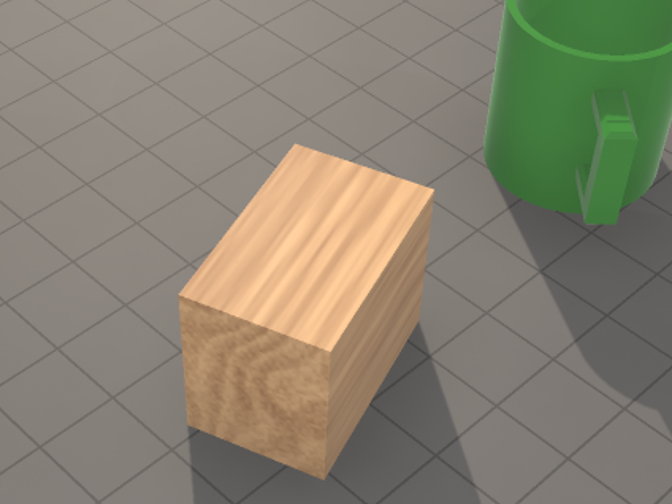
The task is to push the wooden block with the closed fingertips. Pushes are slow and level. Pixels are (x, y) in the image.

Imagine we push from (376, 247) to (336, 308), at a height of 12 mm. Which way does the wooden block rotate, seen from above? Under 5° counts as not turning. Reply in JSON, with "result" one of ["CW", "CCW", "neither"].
{"result": "neither"}
